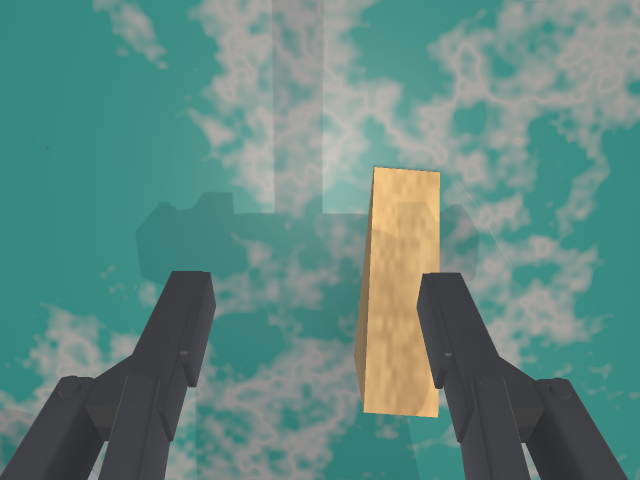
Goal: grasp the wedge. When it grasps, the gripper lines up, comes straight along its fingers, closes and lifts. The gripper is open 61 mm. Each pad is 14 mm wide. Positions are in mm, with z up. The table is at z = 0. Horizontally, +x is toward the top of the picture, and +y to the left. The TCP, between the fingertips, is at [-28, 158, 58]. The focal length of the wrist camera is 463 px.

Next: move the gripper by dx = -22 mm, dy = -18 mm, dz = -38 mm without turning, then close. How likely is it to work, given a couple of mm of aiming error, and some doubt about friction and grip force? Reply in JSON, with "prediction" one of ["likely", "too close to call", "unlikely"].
{"prediction": "likely"}

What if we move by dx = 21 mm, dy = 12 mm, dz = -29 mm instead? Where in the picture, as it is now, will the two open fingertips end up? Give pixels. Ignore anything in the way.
[193, 204] and [369, 205]

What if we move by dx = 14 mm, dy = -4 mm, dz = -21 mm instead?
[237, 227] and [420, 229]

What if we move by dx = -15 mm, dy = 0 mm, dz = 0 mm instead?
[215, 336] and [416, 337]
